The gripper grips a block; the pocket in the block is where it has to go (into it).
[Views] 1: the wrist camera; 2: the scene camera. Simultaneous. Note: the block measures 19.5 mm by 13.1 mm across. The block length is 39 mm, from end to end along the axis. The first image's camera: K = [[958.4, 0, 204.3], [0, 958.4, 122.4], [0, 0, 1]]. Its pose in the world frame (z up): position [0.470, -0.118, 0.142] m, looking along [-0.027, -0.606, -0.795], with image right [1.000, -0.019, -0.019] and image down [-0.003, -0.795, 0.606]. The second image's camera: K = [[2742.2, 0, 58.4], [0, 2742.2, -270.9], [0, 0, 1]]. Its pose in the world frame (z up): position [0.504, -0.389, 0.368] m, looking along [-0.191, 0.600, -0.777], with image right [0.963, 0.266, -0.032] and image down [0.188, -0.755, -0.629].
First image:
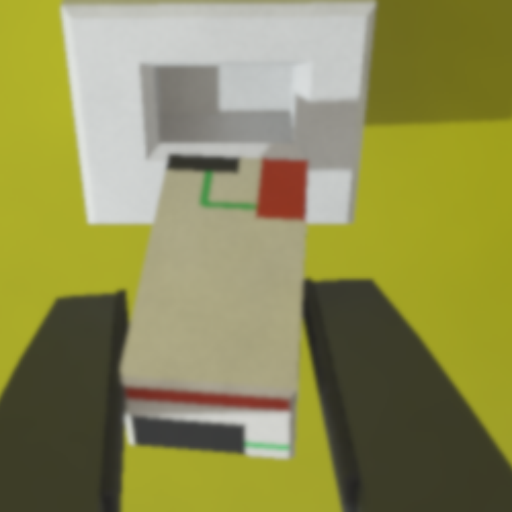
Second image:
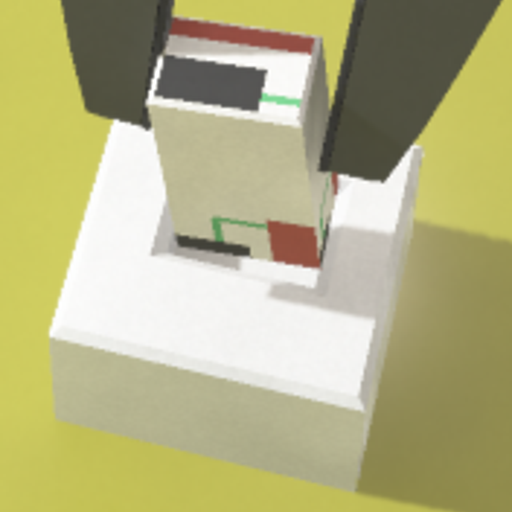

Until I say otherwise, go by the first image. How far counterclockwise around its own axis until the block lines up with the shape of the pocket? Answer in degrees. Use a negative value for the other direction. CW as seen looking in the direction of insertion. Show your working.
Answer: Across its tip, its midline runs from (177, 184) to (302, 191)
Matched to the pocket, that would run from (177, 183) to (302, 191)
So it's rolled about 1° counterclockwise
Answer: -1
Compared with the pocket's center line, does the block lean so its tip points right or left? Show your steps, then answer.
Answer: Tip at (239, 187)
30 mm back along its center line: (216, 358)
If it were straight, that would be at (241, 354)
The difference has a component of 24.8 px left
At about 8.38 px/mm, that's 24.8 / 8.38 = 3.0 mm
Its back end leans asin(3.0 / 30) = 6° that way, so its tip points right
Answer: Right
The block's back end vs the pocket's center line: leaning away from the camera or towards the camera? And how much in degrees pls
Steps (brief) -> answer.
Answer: Tip at (239, 187)
30 mm back along its center line: (216, 358)
If it were straight, that would be at (241, 354)
The difference has a component of 5.6 px away from the camera
At about 5.42 px/mm, that's 5.6 / 5.42 = 1.0 mm
Its back end leans asin(1.0 / 30) = 2° that way, so its tip points towards the camera
Answer: Away, 2°
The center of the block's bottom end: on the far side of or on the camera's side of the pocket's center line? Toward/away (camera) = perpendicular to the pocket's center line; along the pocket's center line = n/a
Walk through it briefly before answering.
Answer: The first image: tip at (239, 187), pocket at (225, 113)
The second image: tip at (259, 217), pocket at (252, 218)
Let g be the gap along the axis, d the offset away from the first image's camera, and s the offset to the right in the first image
s ≈ 1.9 mm
In the first image it looks 10.7 mm out along the axis: 0.6 g + 0.8 d - 0.01 s = 10.7
In the second image it looks 0.2 mm out along the axis: 0.48 g - 0.86 d - 0.16 s = 0.2
Solving: g = 10.7 mm, d = 5.4 mm
Answer: Far side
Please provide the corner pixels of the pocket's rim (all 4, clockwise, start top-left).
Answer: (153, 73), (298, 72), (294, 151), (157, 151)
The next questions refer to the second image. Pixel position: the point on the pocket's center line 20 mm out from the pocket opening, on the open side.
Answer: (255, 145)
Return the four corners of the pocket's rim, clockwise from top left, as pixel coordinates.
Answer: (191, 157), (336, 190), (315, 281), (166, 247)
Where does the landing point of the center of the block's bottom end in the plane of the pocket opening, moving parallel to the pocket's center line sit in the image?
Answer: (257, 255)
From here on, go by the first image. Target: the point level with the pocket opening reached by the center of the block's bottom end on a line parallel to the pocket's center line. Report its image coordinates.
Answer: (238, 141)
